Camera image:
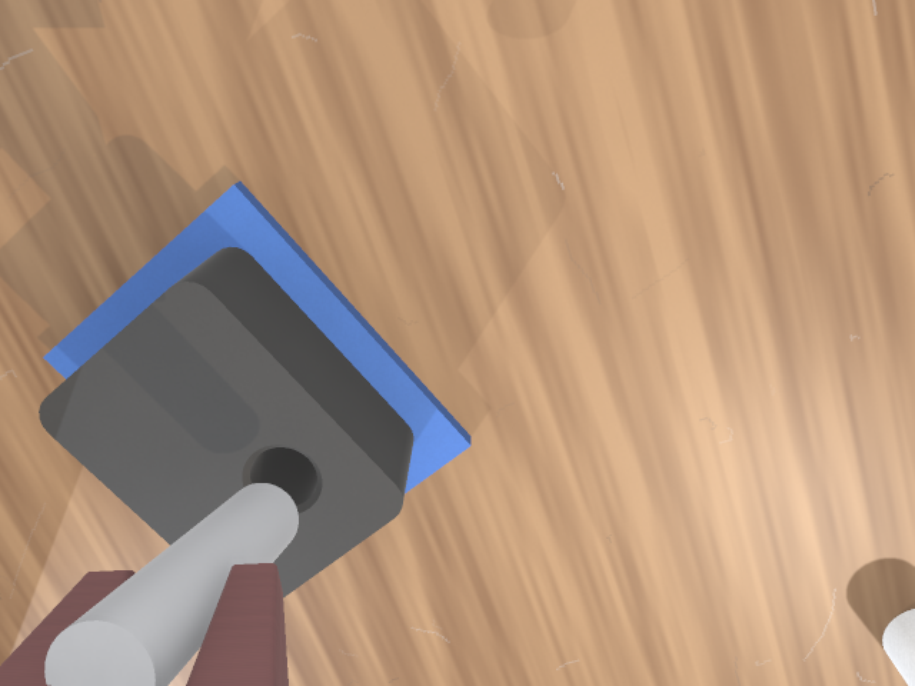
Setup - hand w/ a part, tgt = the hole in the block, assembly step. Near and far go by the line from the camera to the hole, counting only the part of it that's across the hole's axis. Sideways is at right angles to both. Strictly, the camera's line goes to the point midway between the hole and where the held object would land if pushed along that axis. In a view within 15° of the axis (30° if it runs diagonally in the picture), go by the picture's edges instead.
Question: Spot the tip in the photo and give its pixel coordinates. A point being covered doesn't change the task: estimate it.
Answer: x=263, y=518
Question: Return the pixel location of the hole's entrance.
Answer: x=282, y=480
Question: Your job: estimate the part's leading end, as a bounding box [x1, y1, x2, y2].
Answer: [228, 482, 298, 553]
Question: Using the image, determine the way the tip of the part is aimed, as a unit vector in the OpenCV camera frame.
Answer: [0.10, -0.11, 0.99]
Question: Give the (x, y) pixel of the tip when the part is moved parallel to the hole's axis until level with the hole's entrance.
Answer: x=283, y=475
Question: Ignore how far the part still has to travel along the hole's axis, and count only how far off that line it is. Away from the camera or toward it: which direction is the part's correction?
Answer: Away from the camera.
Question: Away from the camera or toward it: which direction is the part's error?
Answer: Toward the camera.
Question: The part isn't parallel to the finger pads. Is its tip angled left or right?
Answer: Right
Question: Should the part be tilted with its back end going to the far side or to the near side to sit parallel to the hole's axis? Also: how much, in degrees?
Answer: Far side, 11°
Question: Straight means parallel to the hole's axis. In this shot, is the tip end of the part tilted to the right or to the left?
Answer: It's tilted to the right.
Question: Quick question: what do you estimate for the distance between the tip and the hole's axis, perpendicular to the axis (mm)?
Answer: 1 mm
